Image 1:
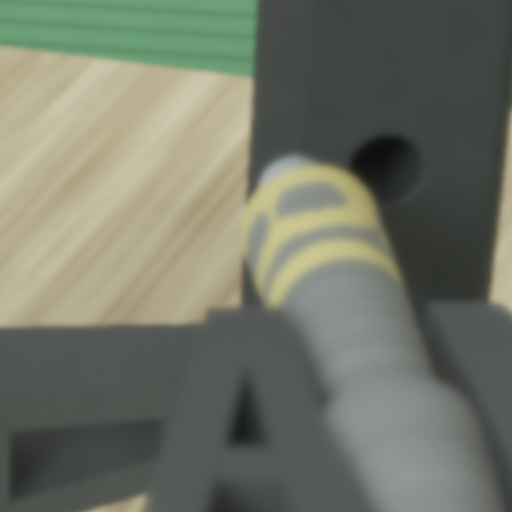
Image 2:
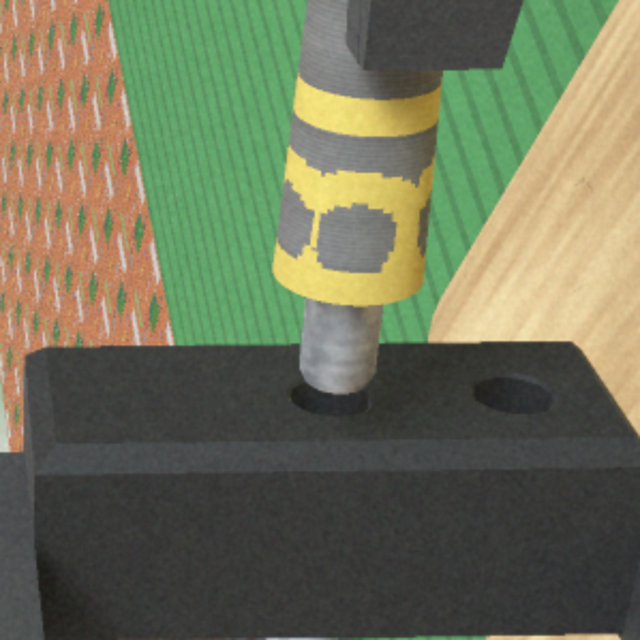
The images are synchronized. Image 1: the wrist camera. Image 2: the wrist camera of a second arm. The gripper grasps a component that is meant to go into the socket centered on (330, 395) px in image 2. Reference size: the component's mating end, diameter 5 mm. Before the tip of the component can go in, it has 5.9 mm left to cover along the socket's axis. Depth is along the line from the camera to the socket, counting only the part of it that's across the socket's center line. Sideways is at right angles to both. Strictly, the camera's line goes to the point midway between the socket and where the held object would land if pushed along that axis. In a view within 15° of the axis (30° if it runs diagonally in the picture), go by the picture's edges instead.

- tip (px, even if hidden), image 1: (291, 183)
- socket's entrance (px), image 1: (386, 171)
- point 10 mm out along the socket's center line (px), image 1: (412, 227)
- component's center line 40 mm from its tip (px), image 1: (398, 467)
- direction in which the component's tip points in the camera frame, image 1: [-0.04, -0.48, 0.88]
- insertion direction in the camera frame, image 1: [-0.04, -0.48, 0.88]
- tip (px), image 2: (336, 378)
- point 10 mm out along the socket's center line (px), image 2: (344, 270)
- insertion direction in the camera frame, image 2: [0.00, 0.86, 0.51]
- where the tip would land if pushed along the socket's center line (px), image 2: (327, 453)
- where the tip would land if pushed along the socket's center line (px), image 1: (279, 152)

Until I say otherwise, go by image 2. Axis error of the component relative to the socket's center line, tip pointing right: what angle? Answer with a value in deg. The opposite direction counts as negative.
0

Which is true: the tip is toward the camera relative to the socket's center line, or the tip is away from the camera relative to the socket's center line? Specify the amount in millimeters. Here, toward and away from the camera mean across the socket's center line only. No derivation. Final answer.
toward, 8.4 mm

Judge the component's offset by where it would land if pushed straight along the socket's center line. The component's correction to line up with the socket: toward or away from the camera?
Away

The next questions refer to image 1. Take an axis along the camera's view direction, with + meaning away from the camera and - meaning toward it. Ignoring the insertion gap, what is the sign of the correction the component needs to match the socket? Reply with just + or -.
+
